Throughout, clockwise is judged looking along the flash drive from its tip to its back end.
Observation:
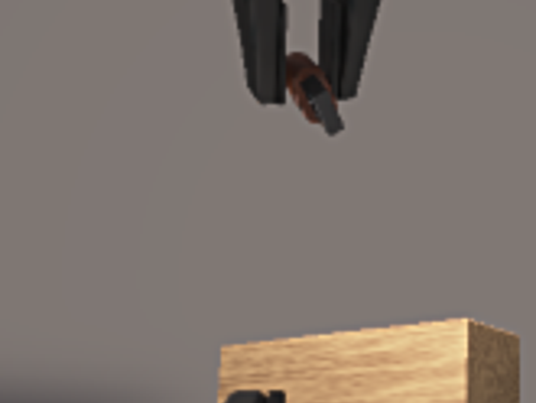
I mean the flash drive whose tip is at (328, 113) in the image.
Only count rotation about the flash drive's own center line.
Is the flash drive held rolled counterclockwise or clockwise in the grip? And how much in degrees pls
Counterclockwise, 26°
